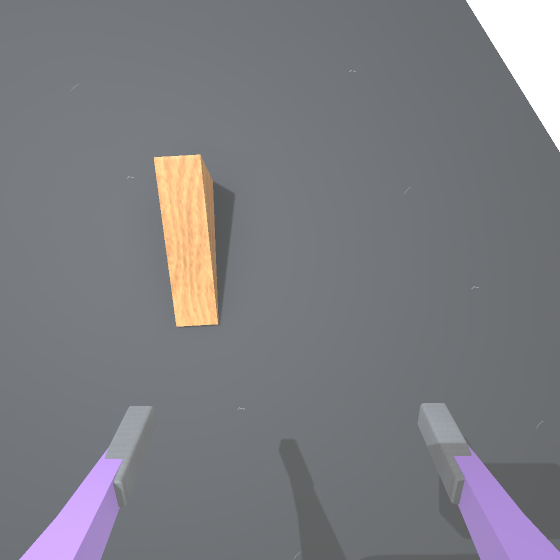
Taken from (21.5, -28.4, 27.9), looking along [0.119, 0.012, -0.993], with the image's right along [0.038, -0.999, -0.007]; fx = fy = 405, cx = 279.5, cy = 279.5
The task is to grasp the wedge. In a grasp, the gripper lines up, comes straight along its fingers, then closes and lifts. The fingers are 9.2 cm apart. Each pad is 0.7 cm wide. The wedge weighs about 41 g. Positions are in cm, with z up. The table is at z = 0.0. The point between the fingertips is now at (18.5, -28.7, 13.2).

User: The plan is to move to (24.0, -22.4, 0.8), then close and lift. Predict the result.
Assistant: It's held firmly, and lifts cleanly.

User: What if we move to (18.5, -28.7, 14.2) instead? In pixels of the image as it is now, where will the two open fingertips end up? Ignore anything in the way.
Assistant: (147, 422) and (428, 420)

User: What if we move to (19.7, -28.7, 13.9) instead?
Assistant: (152, 384) and (426, 381)

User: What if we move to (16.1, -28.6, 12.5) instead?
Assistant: (153, 480) and (408, 478)
